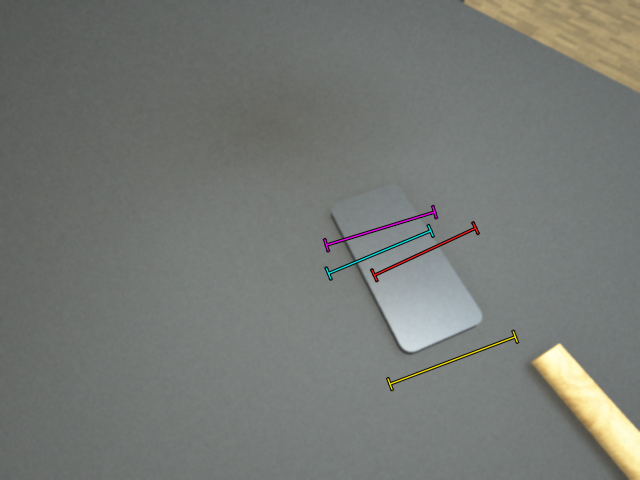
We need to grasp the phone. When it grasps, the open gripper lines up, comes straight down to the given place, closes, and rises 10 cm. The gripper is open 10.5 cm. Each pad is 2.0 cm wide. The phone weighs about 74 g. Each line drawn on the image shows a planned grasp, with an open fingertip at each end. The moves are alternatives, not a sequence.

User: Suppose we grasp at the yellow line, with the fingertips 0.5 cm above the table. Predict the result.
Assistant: The fingers miss it, and close on air.

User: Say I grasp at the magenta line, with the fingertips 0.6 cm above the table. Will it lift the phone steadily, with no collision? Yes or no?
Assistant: Yes

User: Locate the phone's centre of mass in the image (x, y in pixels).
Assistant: (399, 260)
